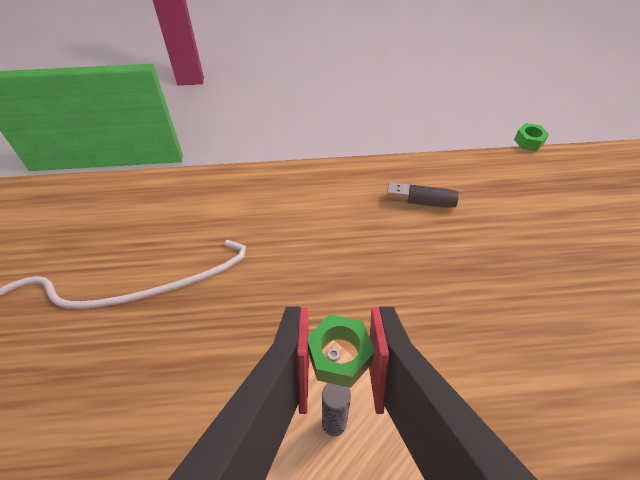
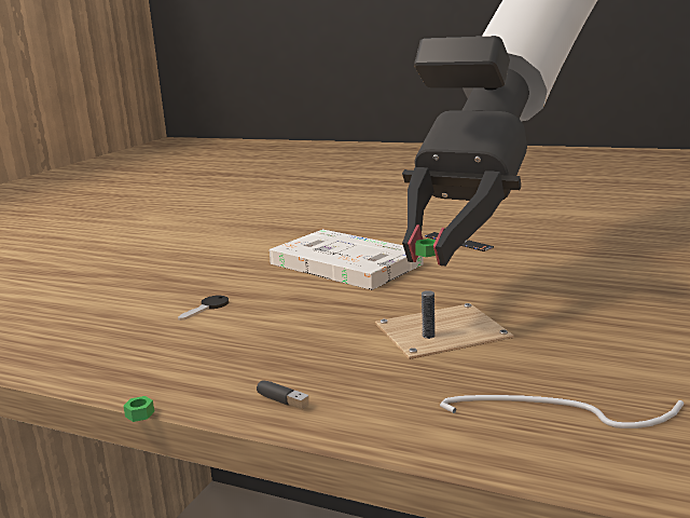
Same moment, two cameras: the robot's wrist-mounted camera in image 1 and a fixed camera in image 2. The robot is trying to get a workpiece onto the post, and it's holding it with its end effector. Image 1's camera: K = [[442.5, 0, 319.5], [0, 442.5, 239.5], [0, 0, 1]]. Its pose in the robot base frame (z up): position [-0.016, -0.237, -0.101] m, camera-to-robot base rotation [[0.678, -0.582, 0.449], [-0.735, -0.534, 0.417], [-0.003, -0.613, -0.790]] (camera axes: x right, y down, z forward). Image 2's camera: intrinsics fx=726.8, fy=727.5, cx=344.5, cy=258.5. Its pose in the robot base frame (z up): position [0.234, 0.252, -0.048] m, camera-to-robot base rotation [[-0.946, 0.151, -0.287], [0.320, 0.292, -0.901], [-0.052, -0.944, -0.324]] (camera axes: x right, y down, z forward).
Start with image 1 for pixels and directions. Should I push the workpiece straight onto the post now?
Yes. It's lined up and straight, so guide it straight on.
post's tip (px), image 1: (336, 394)
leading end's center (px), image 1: (339, 356)
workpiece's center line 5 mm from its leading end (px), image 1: (340, 349)
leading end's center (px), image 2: (427, 253)
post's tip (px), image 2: (427, 292)
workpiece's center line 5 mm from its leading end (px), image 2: (427, 246)
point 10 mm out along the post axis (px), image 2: (427, 280)
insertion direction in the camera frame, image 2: [0.05, 0.94, 0.32]
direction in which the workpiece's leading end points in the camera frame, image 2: [0.05, 0.95, 0.32]
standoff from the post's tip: 30.9 mm
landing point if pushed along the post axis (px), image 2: (427, 292)
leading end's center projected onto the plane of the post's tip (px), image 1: (336, 394)
